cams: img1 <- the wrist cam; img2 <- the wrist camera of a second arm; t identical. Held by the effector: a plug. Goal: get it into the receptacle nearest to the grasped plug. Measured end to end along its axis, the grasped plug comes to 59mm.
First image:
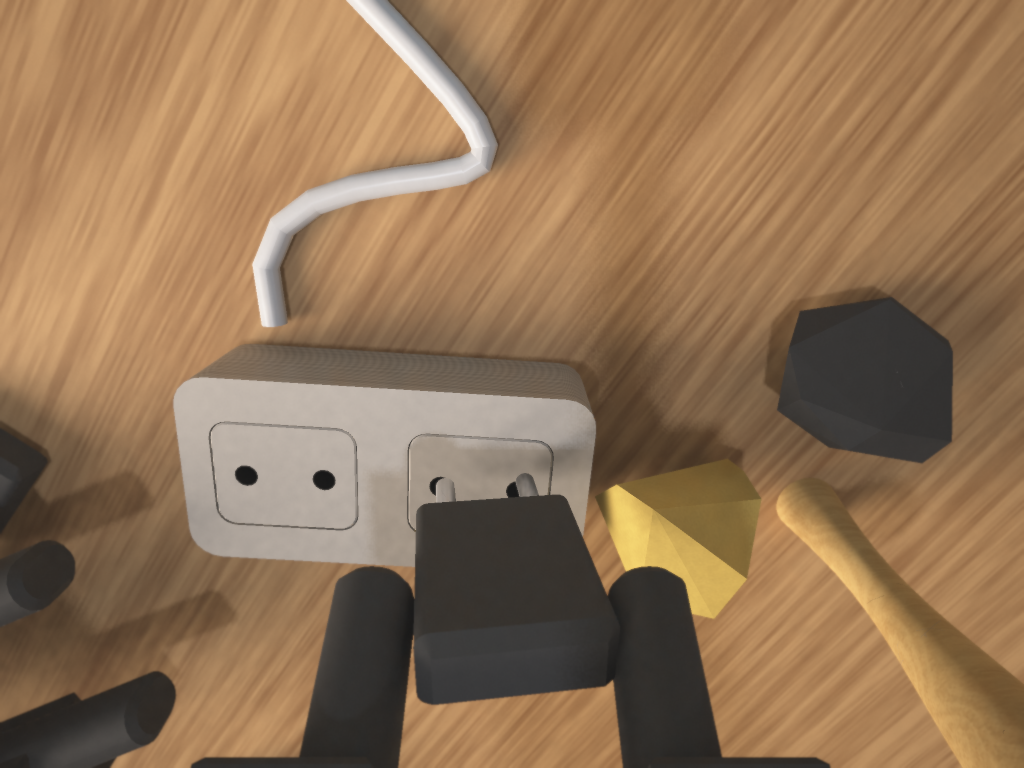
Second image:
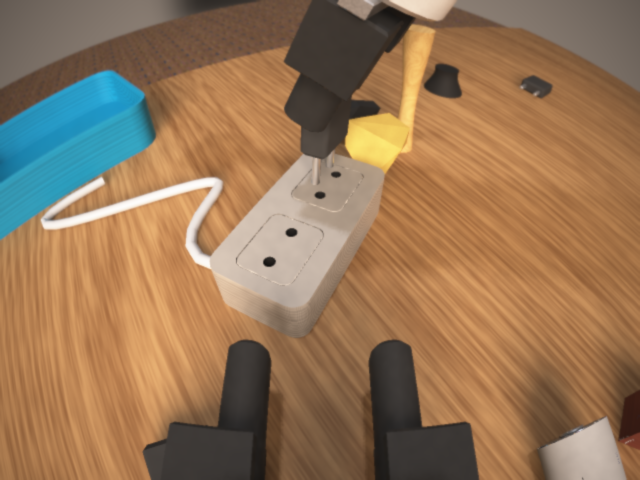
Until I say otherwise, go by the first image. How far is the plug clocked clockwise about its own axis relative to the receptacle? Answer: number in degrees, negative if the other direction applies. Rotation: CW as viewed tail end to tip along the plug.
-4
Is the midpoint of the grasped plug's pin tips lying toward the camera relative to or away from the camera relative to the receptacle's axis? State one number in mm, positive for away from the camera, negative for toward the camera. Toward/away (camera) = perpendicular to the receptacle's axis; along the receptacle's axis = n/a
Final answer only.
-4
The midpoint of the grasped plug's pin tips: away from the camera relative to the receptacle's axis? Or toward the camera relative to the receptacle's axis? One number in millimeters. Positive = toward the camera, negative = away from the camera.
+4
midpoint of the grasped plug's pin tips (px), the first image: (485, 482)
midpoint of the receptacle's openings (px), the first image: (479, 489)
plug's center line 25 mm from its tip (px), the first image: (496, 543)
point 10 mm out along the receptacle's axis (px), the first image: (477, 510)
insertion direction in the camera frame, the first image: [0.00, -0.34, 0.94]
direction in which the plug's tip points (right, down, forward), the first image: [-0.13, -0.34, 0.93]
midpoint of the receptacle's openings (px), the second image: (328, 184)
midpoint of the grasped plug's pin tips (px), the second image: (322, 174)
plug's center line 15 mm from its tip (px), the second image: (324, 149)
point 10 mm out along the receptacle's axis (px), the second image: (328, 169)
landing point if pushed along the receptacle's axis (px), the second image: (322, 180)
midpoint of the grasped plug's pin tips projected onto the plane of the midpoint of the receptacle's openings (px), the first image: (485, 474)
